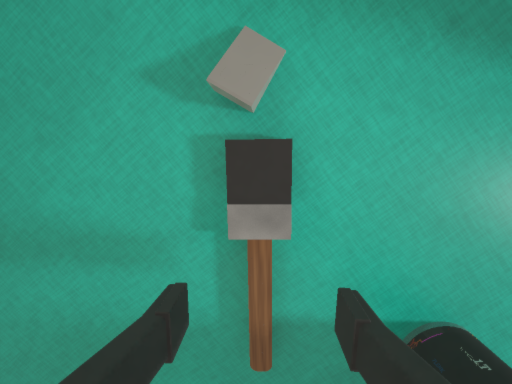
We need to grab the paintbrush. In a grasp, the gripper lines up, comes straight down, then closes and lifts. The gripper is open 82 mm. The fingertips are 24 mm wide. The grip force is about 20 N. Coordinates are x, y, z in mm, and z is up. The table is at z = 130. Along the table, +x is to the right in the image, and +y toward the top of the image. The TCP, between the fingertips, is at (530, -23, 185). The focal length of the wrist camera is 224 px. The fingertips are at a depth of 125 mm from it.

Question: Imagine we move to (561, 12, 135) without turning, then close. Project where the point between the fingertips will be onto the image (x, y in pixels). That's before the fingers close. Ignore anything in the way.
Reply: (303, 219)

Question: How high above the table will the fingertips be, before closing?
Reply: 5 mm

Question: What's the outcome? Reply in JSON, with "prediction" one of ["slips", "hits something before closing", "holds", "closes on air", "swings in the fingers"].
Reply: {"prediction": "hits something before closing"}
